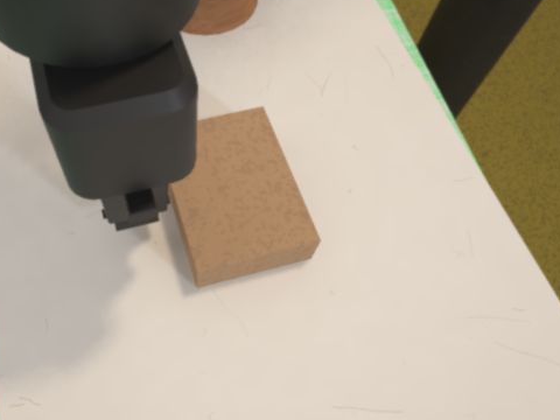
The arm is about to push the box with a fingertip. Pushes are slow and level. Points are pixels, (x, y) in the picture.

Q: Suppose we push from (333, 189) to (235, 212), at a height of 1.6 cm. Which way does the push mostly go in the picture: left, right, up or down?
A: left

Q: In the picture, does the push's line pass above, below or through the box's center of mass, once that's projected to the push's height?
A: Below it

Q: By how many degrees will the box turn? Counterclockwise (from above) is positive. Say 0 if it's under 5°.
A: -20
